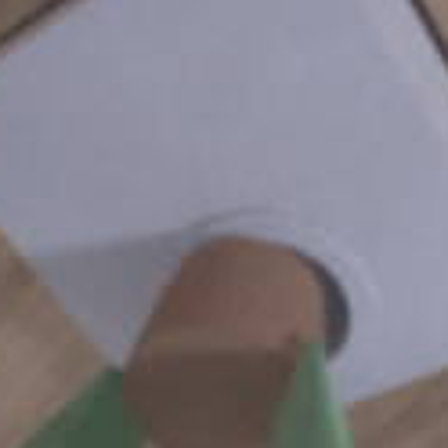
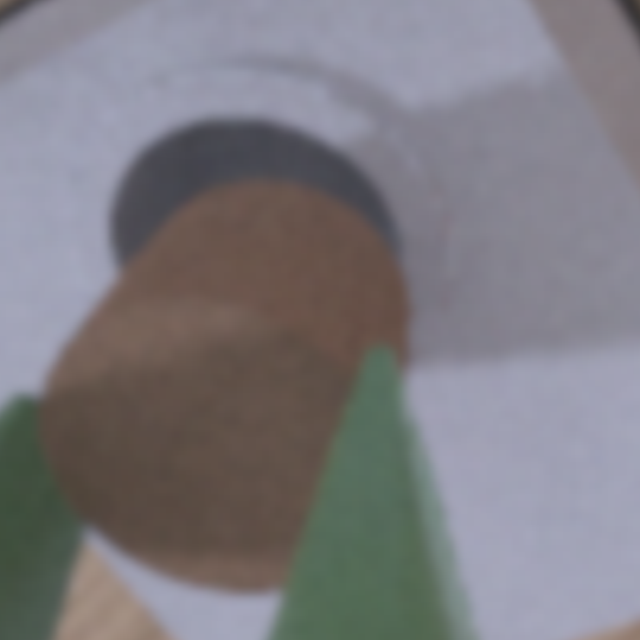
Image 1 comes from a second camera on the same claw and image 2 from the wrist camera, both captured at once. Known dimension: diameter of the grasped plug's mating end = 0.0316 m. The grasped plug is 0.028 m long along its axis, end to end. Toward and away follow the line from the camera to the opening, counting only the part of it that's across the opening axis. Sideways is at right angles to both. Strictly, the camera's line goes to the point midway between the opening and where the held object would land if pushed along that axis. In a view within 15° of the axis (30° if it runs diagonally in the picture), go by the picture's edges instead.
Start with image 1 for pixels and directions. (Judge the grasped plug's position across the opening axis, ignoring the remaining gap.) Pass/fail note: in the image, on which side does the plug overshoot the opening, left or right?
Left
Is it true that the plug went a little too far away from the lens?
No
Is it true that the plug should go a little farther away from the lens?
Yes
